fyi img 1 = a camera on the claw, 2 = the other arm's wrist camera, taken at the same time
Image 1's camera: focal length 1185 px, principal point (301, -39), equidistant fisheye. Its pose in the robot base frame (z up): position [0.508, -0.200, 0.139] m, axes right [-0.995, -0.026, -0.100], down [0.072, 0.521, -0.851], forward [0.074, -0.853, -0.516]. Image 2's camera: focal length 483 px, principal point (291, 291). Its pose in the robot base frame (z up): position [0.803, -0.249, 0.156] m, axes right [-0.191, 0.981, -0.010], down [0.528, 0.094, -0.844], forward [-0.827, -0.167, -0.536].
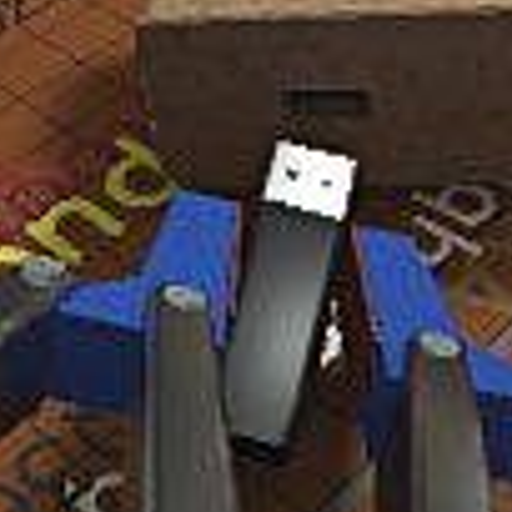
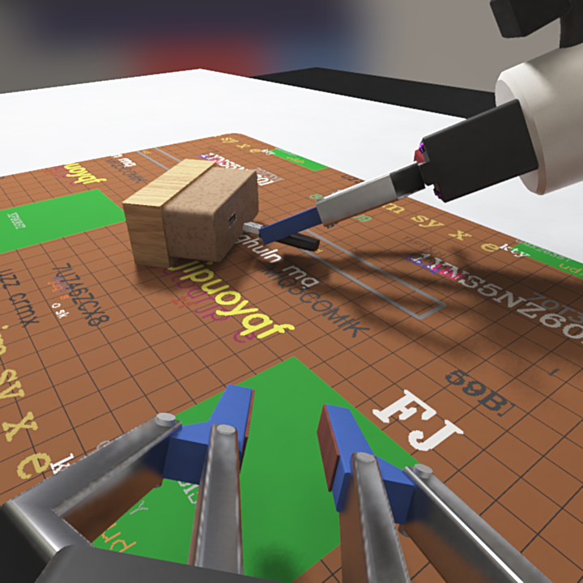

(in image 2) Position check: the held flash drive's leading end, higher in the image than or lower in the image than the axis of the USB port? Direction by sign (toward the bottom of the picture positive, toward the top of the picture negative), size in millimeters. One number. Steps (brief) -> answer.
Tip at (246, 226), USB port at (232, 219)
Gap along the axis ≈ 10.4 mm
Pushed straight in, it lands at (231, 224)
Its miss has a component of 4.8 px toward the bottom of the picture
Scale that way ≈ 1.52 px/mm
Offset = 4.8 / 1.52 = 3.2 mm
Answer: 3.2

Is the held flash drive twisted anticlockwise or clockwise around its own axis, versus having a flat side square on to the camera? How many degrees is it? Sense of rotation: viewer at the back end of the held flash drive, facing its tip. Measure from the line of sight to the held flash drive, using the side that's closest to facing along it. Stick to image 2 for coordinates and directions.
anticlockwise, 12 degrees

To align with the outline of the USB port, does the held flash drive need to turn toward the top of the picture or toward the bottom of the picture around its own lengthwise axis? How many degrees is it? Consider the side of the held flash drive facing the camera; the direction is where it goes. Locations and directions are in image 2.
down, 18 degrees

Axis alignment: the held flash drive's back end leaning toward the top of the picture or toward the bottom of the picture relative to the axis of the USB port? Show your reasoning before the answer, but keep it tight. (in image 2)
Tip at (246, 226)
30 mm back along its center line: (288, 237)
If it were straight, that would be at (290, 230)
The difference has a component of 7.4 px toward the bottom of the picture
At about 1.56 px/mm, that's 7.4 / 1.56 = 4.7 mm
Its back end leans asin(4.7 / 30) = 9° that way, so its tip points toward the top of the picture
Answer: down

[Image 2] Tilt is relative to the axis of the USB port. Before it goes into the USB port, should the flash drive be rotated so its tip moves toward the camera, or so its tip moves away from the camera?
It should be rotated so its tip moves toward the camera.

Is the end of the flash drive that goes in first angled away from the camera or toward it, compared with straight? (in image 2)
away
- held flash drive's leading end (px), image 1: (313, 160)
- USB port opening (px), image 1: (328, 103)
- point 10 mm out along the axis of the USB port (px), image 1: (323, 144)
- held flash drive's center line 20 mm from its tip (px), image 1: (287, 265)
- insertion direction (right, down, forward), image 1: [0.09, -0.52, 0.85]
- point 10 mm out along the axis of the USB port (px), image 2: (246, 221)
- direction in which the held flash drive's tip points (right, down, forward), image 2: [-0.93, -0.29, 0.25]
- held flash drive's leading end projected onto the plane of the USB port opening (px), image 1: (319, 117)
